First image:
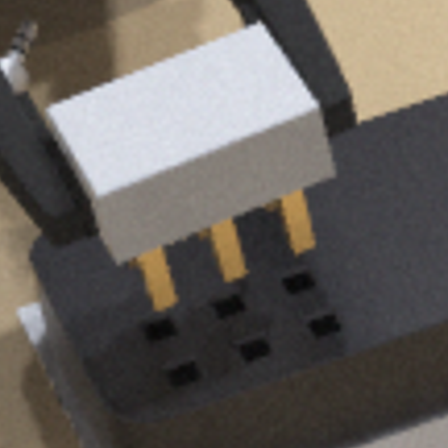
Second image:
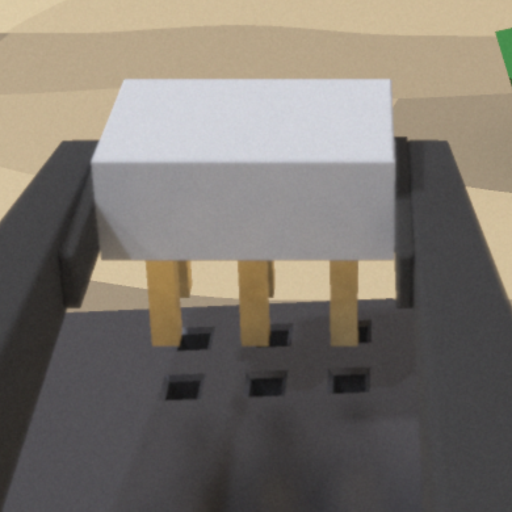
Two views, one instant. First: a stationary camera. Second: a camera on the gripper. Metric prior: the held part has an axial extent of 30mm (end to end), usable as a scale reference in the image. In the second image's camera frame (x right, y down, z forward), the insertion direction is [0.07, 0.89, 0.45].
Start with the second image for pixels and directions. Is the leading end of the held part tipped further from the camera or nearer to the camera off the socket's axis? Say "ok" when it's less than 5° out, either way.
ok
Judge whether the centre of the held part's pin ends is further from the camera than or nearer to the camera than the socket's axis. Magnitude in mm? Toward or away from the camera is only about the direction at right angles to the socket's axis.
nearer, 5.6 mm
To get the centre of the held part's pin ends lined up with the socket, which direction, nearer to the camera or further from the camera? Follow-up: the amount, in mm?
further, 5.6 mm
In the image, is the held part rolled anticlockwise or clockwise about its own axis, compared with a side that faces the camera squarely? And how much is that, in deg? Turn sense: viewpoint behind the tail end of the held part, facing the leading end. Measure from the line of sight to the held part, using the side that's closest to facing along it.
clockwise, 5°
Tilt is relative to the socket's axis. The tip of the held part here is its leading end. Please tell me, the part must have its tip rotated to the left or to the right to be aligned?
To the right.
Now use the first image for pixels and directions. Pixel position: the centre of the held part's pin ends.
(219, 250)
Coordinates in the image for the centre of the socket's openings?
(242, 324)
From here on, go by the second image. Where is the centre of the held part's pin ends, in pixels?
(258, 314)
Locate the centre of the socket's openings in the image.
(268, 358)
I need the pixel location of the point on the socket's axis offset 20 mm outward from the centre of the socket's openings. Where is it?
(255, 242)
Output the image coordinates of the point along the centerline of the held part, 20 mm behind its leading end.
(253, 187)
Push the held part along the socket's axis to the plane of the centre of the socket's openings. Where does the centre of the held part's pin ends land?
(267, 381)
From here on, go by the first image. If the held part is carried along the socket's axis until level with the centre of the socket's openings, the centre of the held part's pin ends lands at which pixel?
(229, 305)
